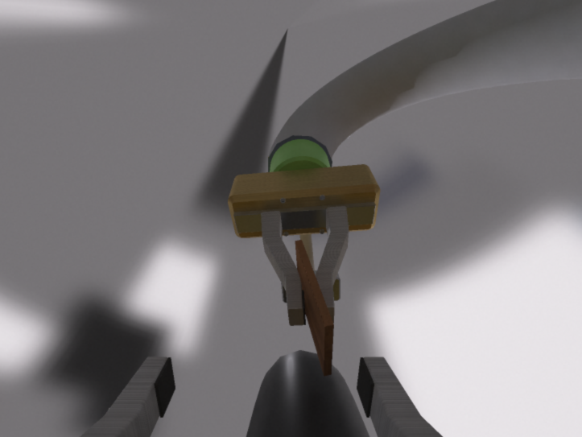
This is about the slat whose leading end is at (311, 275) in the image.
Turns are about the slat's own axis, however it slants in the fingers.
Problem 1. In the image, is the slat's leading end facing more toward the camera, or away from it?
toward
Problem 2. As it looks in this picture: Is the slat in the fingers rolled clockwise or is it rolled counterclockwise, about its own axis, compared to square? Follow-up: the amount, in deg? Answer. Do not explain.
counterclockwise, 10.6°
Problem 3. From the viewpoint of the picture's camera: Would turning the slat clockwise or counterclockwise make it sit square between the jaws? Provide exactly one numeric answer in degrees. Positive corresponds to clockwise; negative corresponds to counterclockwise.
10.6
